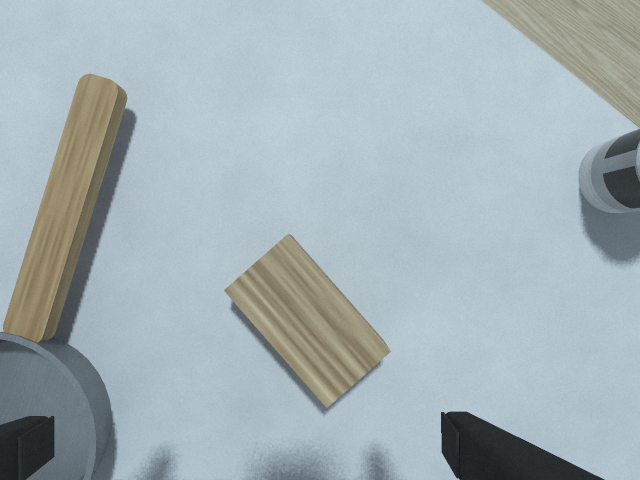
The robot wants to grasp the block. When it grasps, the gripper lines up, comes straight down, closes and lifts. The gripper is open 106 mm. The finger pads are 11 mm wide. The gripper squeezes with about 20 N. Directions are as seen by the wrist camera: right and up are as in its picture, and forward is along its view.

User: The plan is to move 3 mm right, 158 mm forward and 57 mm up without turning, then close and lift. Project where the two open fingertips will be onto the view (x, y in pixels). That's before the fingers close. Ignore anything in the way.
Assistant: (196, 234) and (383, 232)

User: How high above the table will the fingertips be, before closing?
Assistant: 15 mm

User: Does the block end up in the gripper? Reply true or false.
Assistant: false
